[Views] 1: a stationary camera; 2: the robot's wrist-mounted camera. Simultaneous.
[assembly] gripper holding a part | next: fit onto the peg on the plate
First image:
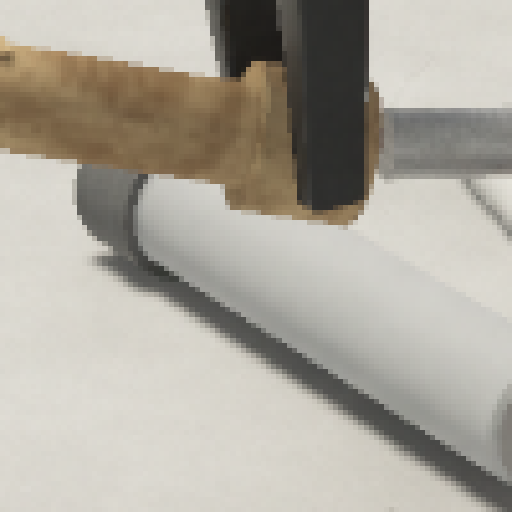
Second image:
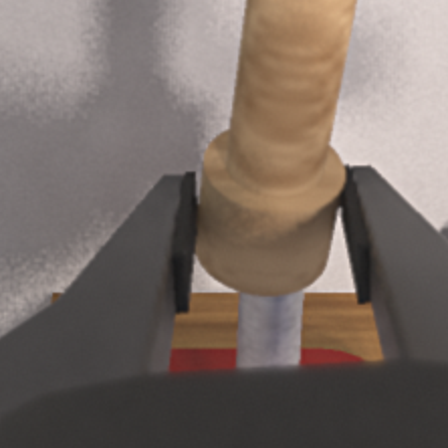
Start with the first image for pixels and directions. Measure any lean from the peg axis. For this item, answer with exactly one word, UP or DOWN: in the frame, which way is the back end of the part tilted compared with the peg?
UP
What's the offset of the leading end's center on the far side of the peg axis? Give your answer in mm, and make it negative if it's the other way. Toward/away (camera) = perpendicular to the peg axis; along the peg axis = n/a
-1.1
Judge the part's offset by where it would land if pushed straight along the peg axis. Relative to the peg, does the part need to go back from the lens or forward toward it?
Back from the lens, 1.1 mm.
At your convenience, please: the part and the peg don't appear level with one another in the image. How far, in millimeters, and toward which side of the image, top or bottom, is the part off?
Toward the bottom, 0.8 mm
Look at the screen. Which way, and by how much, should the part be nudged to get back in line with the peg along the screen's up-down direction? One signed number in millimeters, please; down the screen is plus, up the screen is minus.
-0.8 mm
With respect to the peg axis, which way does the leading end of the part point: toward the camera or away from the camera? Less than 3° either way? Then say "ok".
ok
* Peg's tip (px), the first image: [384, 144]
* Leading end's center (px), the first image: [358, 153]
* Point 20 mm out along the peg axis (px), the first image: [195, 149]
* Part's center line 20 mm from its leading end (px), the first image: [170, 123]
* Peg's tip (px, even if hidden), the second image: [272, 274]
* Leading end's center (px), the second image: [261, 249]
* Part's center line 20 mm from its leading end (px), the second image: [284, 106]
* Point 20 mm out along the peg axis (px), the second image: [280, 118]
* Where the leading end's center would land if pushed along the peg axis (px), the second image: [260, 271]
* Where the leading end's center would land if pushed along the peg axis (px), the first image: [387, 152]
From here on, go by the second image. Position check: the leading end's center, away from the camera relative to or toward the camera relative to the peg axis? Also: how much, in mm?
0.3 mm away
